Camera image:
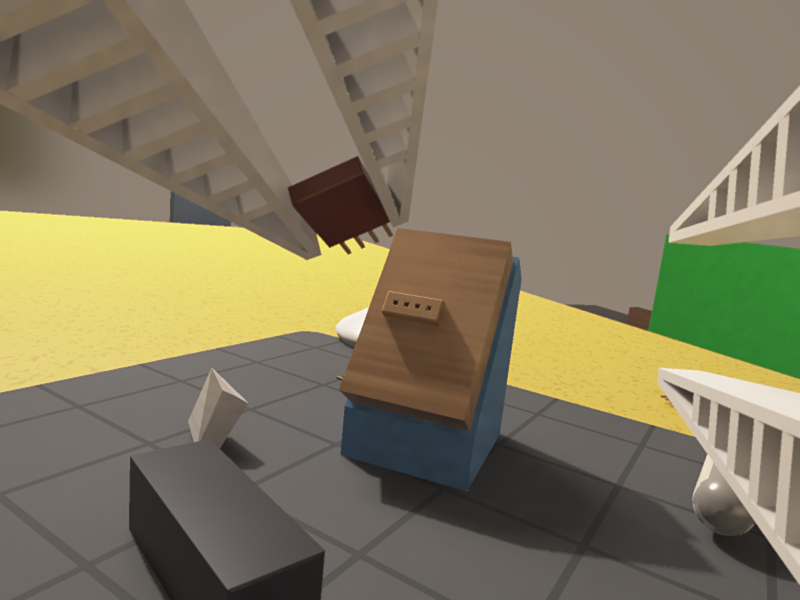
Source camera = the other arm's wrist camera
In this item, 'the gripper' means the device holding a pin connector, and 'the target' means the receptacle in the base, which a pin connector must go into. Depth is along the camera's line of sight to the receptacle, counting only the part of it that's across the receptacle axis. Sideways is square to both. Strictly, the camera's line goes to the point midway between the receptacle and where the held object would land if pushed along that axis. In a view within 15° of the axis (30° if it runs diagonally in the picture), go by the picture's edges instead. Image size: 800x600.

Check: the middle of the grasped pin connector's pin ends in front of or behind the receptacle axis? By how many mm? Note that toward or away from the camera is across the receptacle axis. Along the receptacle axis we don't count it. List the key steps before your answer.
Tip at [370, 243], receptacle at [411, 305]
Gap along the axis ≈ 39.7 mm
Pushed straight in, it lands at [408, 318]
Its miss has a component of 10.0 px toward the viewer
Scale that way ≈ 2.96 px/mm
Offset = 10.0 / 2.96 = 3.4 mm
So: In front, 3.4 mm
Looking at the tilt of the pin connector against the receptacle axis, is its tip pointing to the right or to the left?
Right
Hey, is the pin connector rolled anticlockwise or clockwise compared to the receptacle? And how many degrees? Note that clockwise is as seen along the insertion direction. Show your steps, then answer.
Across its tip, its midline runs from [347, 253] to [392, 233]
Matched to the receptacle, that would run from [347, 240] to [392, 246]
So it's rolled about 33° anticlockwise
So: Anticlockwise, 33°
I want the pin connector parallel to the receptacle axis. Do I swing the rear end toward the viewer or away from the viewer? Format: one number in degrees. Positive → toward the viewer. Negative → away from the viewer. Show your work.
If it were straight, the pin connector would be seen about 38° from end-on
It's seen about 33° from end-on
Its rear end leans 38 - 33 = 5° toward the viewer, so its tip points away from the viewer
So: -5
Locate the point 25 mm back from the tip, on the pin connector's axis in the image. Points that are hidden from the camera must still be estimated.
[328, 185]
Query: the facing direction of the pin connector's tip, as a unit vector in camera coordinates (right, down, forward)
[0.27, 0.36, 0.89]
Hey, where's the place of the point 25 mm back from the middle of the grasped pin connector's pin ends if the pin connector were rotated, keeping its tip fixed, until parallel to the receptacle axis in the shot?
[333, 172]
